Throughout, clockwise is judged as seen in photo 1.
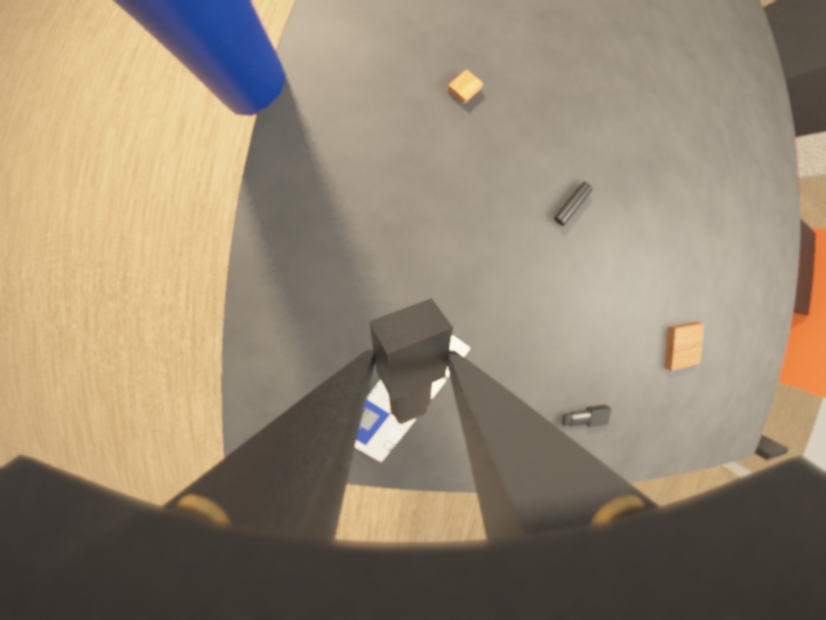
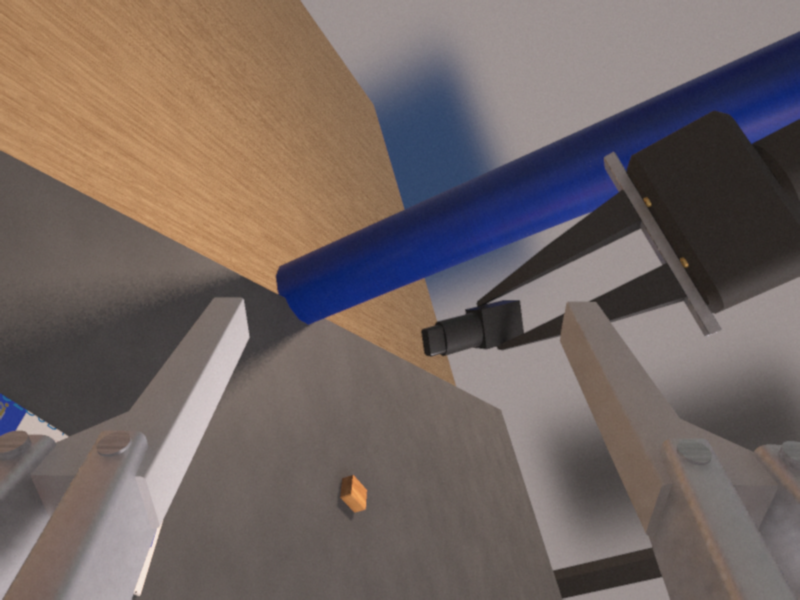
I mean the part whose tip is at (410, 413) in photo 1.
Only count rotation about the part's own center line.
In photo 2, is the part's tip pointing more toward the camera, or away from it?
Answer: toward

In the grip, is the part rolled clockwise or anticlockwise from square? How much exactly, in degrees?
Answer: 26.6° anticlockwise

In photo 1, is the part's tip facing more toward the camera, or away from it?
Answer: away
